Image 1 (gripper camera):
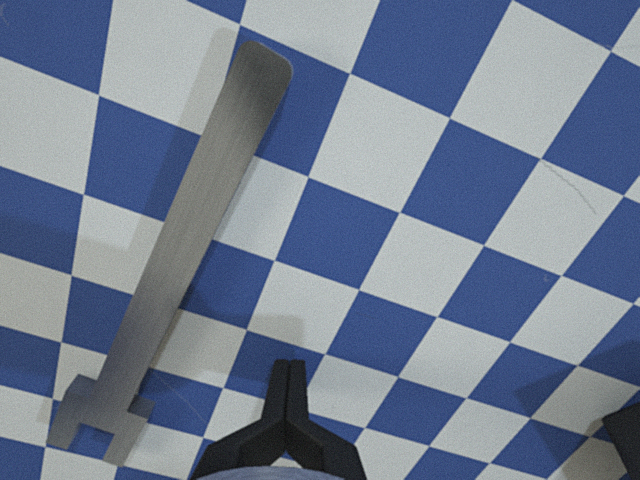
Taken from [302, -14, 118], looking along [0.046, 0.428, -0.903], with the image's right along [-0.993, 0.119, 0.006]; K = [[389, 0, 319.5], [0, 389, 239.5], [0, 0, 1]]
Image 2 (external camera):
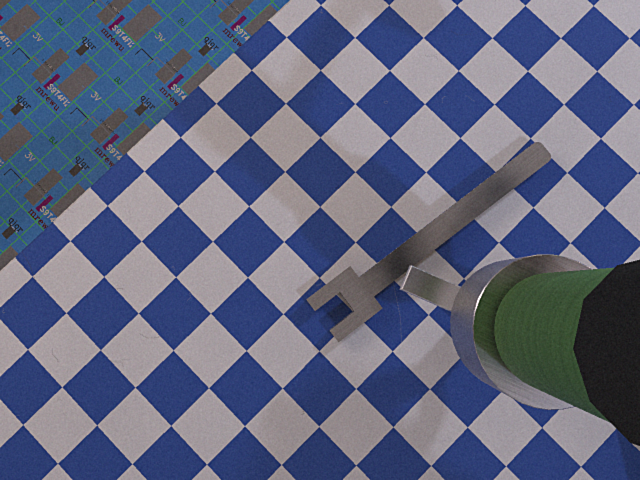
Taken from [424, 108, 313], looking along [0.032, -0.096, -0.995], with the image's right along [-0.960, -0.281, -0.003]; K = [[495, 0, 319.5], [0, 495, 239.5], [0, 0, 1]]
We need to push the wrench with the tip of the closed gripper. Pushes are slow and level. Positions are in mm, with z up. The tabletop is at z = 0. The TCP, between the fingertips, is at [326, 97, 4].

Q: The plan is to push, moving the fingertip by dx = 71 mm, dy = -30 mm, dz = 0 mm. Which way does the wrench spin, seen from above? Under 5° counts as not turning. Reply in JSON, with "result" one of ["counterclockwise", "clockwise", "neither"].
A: {"result": "clockwise"}
